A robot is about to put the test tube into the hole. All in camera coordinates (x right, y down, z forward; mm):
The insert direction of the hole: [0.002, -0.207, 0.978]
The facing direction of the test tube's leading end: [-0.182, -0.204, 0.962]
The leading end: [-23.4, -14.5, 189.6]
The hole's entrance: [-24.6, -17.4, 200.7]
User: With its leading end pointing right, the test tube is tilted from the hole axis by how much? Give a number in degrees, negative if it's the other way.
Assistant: -11
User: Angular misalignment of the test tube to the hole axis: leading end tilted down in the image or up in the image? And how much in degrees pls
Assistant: 0°
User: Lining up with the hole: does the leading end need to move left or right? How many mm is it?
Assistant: Left, 1.3 mm
